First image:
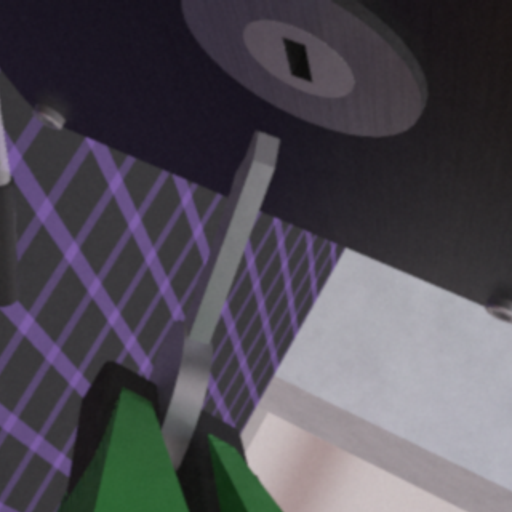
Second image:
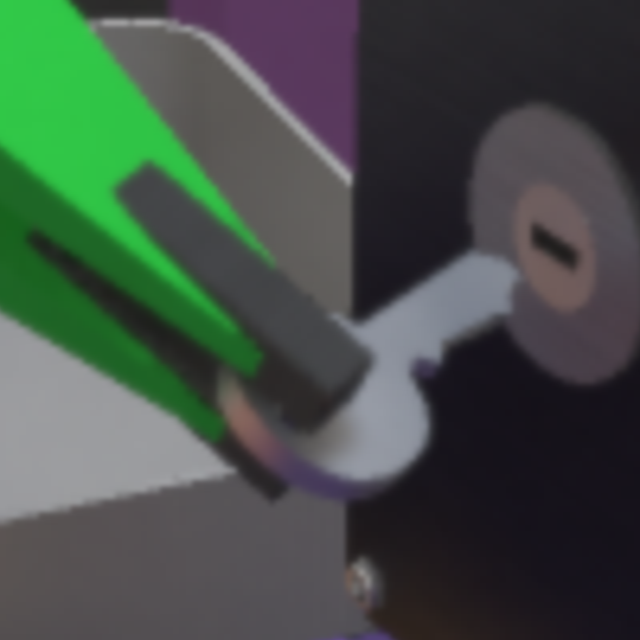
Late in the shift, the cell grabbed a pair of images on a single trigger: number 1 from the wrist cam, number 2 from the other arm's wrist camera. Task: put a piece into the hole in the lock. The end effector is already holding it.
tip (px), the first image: (267, 134)
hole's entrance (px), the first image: (298, 60)
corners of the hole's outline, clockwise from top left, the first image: (282, 36), (305, 44), (313, 82), (291, 74)
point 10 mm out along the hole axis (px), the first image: (255, 138)
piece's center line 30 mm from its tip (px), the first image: (178, 377)
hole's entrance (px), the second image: (554, 247)
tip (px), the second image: (507, 276)
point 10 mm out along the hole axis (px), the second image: (477, 270)
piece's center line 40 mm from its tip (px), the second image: (282, 431)
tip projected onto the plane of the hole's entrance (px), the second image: (569, 256)
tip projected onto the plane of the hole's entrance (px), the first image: (301, 72)
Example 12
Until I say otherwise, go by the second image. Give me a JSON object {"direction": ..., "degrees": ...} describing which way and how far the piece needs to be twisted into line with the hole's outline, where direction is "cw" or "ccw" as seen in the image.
{"direction": "ccw", "degrees": 30}
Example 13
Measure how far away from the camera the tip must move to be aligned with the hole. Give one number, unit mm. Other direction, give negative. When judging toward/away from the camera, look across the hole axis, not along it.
2
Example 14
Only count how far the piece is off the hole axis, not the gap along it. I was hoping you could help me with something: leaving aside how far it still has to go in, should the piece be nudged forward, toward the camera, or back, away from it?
back
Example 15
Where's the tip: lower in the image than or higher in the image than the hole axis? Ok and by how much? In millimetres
lower, 1 mm
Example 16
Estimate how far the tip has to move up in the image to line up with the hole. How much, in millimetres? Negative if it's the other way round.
1
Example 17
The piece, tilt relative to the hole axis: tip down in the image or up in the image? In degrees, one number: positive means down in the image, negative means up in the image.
-11
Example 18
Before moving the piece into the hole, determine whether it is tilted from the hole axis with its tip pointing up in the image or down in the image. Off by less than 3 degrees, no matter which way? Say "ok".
up
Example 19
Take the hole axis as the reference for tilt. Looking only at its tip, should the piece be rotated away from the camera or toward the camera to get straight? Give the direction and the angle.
Toward the camera, 19°
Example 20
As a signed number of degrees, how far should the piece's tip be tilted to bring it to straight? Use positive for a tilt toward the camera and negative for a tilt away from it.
+19°
